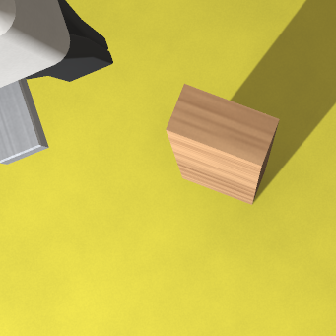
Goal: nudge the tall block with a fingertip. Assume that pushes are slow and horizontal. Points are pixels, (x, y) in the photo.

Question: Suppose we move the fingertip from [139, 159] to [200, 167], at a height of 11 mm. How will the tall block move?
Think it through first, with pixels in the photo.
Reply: In the photo, it goes mostly right.
The center of mass is at [223, 153]. Projected to the push's height, it's at [223, 171].
The push's line passes through the center of mass.
Pushing right, through the center of mass, slides it with almost no turn.
Answer: It slides along with almost no turn.
